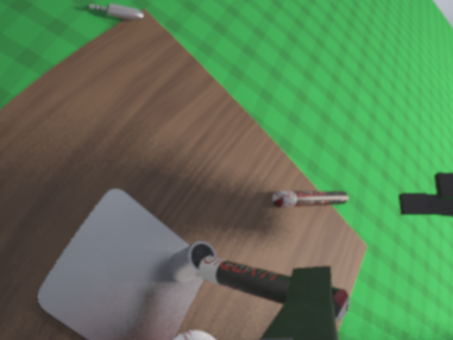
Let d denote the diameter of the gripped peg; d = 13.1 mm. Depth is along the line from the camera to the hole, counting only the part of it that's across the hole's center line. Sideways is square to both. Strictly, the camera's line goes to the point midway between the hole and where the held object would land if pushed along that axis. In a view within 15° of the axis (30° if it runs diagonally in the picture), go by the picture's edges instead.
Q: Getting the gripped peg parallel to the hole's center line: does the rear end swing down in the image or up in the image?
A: up
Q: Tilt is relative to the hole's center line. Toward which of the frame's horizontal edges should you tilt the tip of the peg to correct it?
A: Toward the bottom edge
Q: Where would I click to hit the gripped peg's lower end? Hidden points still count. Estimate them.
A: (206, 268)
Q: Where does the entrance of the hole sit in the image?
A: (202, 257)
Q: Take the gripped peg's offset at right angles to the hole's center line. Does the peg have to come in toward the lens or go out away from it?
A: out
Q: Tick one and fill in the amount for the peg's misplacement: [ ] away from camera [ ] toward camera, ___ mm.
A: Toward camera, 8 mm
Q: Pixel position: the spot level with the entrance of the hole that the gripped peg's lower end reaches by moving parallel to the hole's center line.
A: (196, 272)
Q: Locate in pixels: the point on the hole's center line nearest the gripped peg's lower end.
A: (213, 252)
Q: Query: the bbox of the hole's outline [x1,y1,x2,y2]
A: [190, 243, 214, 271]
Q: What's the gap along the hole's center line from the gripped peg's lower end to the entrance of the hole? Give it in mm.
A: 12 mm
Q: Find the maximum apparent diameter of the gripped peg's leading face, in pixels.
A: 19 px
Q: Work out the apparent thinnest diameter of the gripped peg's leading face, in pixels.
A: 14 px
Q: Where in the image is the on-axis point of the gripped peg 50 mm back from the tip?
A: (277, 287)
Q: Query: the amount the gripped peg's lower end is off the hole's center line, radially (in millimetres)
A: 10 mm
